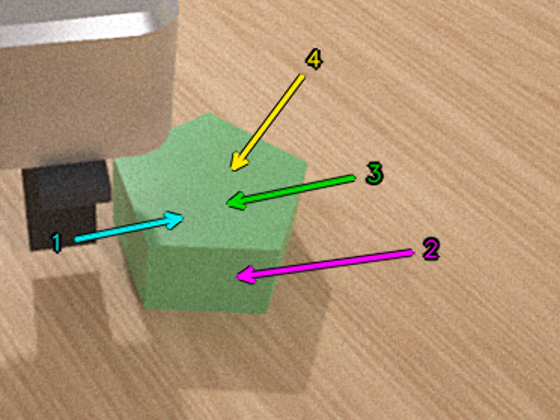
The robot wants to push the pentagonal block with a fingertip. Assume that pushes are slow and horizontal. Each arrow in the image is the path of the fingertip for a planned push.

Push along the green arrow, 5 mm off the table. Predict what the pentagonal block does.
It slides, and turns counterclockwise by about 15° (seen from above).
